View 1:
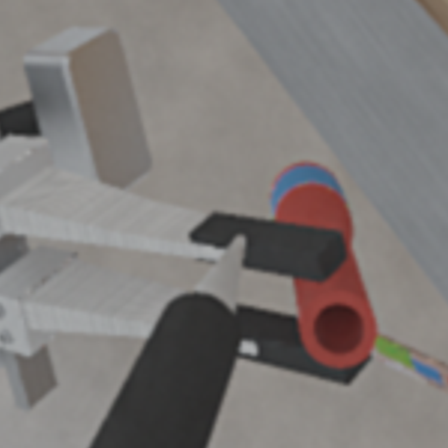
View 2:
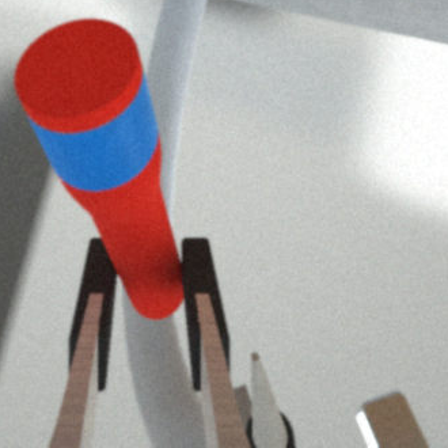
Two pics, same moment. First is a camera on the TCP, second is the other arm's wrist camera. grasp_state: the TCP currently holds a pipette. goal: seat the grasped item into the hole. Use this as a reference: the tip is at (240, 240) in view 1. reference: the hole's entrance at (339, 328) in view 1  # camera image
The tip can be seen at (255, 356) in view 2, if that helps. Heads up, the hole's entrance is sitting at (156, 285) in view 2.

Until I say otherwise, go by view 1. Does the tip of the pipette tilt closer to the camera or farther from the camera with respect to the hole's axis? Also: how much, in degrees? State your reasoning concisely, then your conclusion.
Tip at (240, 240)
50 mm back along its center line: (198, 336)
If it were straight, that would be at (244, 340)
The difference has a component of 8.1 px closer to the camera
At about 6.05 px/mm, that's 8.1 / 6.05 = 1.3 mm
Its back end leans asin(1.3 / 50) = 1° that way, so its tip points farther from the camera
=> 1 degree farther
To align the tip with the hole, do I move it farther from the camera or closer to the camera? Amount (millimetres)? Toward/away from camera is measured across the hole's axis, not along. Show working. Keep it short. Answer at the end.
View 1: tip at (240, 240), hole at (339, 328)
View 2: tip at (255, 356), hole at (156, 285)
Let g be the gap along the axis, d the offset away from view 1's camera, and s the offset to the right in view 1
s ≈ -17.7 mm
In view 1 it looks -20.3 mm out along the axis: 0.38 g + 0.92 d + 0.08 s = -20.3
In view 2 it looks 23.9 mm out along the axis: 0.36 g - 0.26 d - 0.89 s = 23.9
Solving: g = 6.0 mm, d = -23.0 mm
=> 23.0 mm farther
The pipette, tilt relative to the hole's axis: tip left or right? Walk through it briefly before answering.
Tip at (240, 240)
50 mm back along its center line: (198, 336)
If it were straight, that would be at (244, 340)
The difference has a component of 45.0 px left
At about 5.98 px/mm, that's 45.0 / 5.98 = 7.5 mm
Its back end leans asin(7.5 / 50) = 9° that way, so its tip points right
=> right
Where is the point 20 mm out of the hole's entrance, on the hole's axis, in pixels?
(349, 370)
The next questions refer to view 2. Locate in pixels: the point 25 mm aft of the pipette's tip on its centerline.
(263, 400)
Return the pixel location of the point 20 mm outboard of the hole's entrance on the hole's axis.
(166, 312)
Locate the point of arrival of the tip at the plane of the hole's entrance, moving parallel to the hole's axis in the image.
(254, 349)
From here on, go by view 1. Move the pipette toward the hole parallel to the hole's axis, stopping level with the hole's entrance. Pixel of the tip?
(239, 231)
